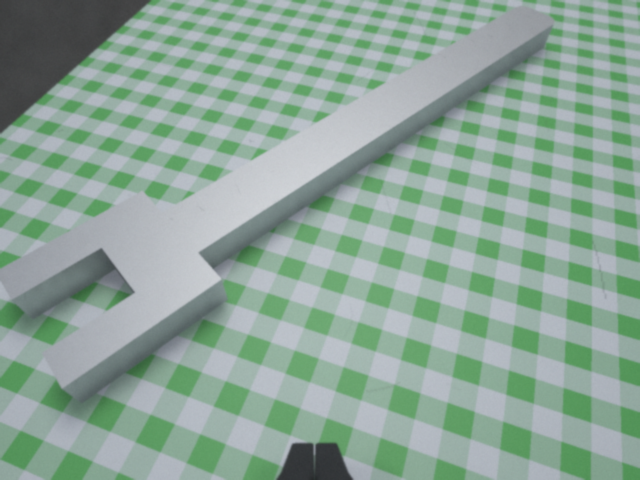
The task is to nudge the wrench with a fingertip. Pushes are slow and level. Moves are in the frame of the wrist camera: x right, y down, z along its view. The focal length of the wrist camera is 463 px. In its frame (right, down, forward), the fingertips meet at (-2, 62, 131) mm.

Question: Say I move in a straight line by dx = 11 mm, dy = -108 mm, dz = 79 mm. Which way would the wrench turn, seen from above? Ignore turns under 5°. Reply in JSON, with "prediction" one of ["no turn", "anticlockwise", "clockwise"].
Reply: {"prediction": "no turn"}

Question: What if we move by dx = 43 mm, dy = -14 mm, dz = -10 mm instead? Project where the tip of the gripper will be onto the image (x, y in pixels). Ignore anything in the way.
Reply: (479, 423)

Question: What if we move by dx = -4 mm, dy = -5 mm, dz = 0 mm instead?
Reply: (299, 441)
